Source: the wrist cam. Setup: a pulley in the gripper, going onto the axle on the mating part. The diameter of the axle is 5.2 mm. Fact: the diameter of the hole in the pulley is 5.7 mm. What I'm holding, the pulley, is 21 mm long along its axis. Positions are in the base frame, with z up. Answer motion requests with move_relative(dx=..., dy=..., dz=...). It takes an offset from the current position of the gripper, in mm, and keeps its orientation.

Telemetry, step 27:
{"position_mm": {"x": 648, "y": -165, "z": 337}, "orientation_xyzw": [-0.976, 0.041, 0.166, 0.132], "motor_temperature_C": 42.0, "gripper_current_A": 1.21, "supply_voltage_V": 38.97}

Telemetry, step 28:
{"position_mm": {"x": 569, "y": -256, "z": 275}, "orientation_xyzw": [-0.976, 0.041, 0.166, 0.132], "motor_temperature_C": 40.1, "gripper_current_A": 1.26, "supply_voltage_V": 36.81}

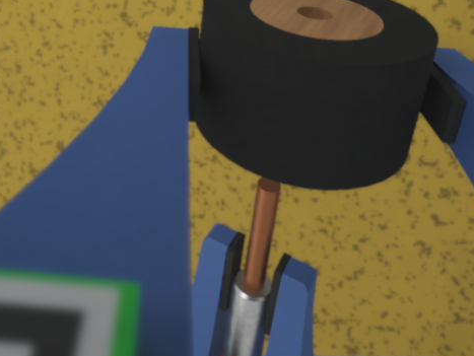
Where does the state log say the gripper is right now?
{"x": 569, "y": -256, "z": 275}
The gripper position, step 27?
{"x": 648, "y": -165, "z": 337}
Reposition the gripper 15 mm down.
move_relative(dx=0, dy=0, dz=-15)
